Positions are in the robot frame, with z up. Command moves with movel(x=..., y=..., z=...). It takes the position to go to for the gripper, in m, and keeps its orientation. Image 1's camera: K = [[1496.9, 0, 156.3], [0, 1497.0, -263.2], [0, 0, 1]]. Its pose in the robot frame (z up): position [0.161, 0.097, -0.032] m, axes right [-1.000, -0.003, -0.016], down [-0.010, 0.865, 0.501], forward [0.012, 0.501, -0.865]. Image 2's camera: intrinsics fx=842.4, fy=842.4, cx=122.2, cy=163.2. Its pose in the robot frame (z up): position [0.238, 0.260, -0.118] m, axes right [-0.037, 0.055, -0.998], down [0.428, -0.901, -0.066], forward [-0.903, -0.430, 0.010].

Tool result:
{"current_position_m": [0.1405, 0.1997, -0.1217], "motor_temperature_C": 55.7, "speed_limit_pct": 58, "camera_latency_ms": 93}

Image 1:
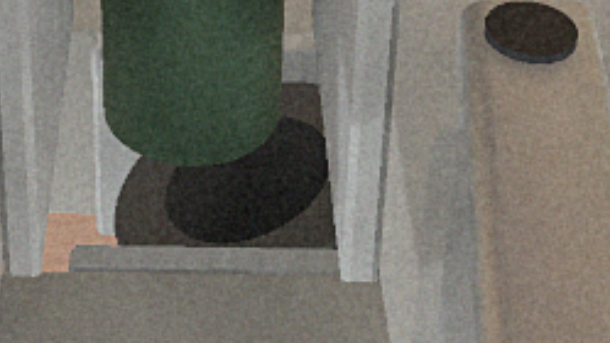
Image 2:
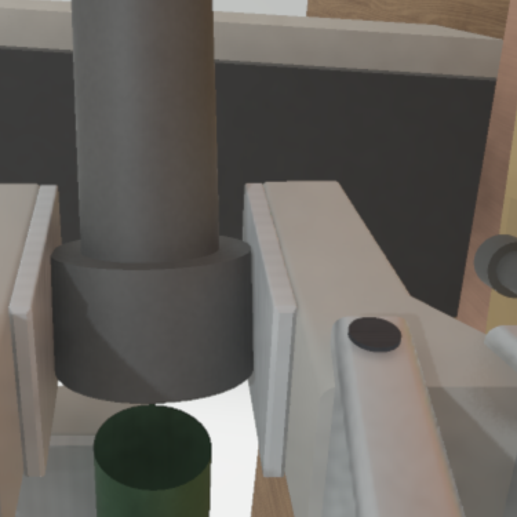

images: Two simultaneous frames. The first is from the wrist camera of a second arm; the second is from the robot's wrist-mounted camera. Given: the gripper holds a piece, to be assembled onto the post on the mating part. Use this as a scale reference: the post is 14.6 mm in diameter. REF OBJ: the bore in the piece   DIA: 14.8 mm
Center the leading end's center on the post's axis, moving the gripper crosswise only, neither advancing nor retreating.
movel(x=0.1452, y=0.1997, z=-0.1215)
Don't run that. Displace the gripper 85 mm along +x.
movel(x=0.2255, y=0.1997, z=-0.1217)
